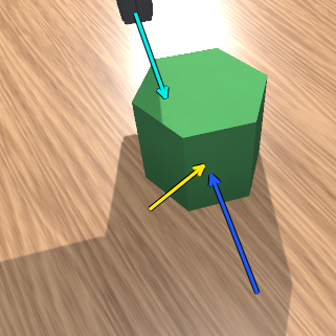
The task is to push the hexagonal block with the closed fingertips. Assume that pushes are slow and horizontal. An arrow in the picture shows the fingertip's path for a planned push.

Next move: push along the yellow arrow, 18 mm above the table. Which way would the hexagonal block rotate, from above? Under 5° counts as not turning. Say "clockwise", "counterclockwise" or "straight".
counterclockwise
